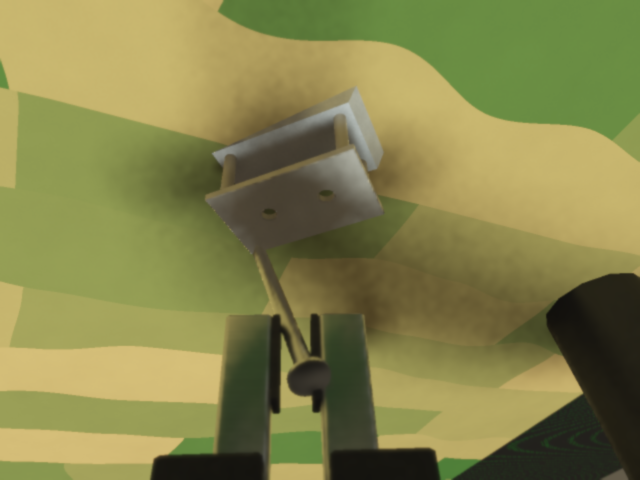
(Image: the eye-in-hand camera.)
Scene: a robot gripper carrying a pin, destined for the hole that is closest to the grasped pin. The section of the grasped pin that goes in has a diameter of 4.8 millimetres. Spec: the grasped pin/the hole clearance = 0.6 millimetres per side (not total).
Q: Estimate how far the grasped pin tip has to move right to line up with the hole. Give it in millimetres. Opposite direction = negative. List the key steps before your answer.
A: Tip at [256, 245], hole at [269, 215]
Gap along the axis ≈ 13.7 mm
Pushed straight in, it lands at [258, 218]
Its miss has a component of 10.7 px left
Scale that way ≈ 2.57 px/mm
Offset = 10.7 / 2.57 = 4.2 mm
Answer: +4.2

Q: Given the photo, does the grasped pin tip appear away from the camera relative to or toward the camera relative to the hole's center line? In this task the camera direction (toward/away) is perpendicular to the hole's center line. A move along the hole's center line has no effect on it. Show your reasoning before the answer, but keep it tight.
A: Tip at [256, 245], hole at [269, 215]
Gap along the axis ≈ 13.7 mm
Pushed straight in, it lands at [258, 218]
Its miss has a component of 4.4 px away from the camera
Scale that way ≈ 1.73 px/mm
Offset = 4.4 / 1.73 = 2.5 mm
Answer: away

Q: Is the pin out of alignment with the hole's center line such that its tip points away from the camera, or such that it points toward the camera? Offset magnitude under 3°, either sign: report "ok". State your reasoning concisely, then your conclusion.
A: If it were straight, the pin would be seen about 51° from end-on
It's seen about 25° from end-on
Its back end leans 51 - 25 = 26° toward the camera, so its tip points away from the camera
Answer: away

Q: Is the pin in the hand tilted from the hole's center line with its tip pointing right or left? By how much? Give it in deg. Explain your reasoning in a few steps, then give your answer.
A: Tip at [256, 245]
50 mm back along its center line: [284, 315]
If it were straight, that would be at [249, 369]
The difference has a component of 31.4 px right
At about 3.36 px/mm, that's 31.4 / 3.36 = 9.3 mm
Its back end leans asin(9.3 / 50) = 11° that way, so its tip points left
Answer: left, 11°
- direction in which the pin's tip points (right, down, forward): [-0.27, -0.39, 0.88]
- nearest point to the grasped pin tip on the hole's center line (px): [267, 241]
